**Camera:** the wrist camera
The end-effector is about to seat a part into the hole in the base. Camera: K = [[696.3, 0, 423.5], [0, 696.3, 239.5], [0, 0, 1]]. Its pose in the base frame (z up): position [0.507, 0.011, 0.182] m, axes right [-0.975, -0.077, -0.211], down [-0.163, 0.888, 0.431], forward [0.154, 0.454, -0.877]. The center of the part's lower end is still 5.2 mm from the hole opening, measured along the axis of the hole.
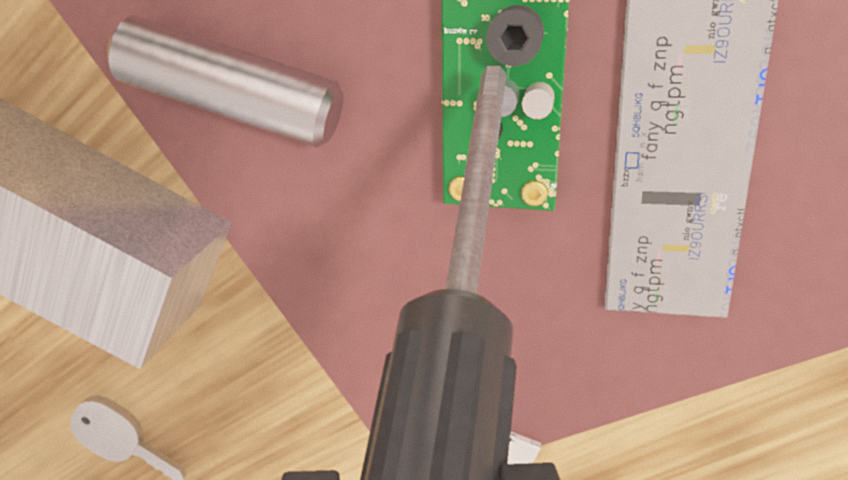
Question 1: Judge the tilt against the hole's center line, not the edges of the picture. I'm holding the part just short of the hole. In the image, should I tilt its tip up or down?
Down

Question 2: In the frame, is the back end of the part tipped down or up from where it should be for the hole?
down

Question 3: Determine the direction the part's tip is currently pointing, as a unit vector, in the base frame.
[0.06, -0.47, -0.88]

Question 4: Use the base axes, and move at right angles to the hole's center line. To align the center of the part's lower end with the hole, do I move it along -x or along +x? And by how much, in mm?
3.1 mm -x

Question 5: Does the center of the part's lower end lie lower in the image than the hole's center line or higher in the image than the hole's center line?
Lower

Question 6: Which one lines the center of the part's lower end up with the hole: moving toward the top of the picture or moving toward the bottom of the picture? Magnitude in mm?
7.2 mm up

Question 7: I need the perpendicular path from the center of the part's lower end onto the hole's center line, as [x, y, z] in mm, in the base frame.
[-3.1, -7.5, 0.0]

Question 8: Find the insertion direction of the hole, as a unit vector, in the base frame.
[0.00, 0.00, -1.00]

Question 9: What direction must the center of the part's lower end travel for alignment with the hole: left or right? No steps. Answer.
Right
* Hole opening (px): [513, 38]
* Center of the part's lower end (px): [494, 73]
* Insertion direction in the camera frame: [0.21, -0.43, 0.88]
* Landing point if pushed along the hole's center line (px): [496, 68]
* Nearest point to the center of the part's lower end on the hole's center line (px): [511, 42]
